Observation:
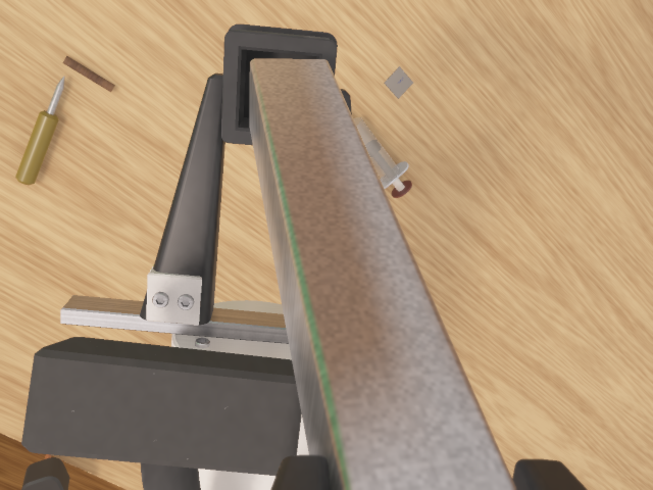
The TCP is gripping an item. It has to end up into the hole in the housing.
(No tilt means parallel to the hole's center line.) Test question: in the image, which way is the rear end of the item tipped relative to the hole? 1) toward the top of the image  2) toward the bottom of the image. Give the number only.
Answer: 2
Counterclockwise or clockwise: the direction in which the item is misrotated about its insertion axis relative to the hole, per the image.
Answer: counterclockwise
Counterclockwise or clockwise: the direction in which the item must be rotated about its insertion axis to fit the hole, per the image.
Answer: clockwise
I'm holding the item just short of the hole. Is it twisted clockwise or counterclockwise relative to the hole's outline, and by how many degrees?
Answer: Counterclockwise, 2.5 degrees.
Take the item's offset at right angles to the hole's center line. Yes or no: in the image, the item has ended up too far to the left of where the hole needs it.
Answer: No
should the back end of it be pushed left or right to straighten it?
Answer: left
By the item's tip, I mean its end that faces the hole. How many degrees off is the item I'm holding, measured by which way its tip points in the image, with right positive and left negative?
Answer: -8.1°
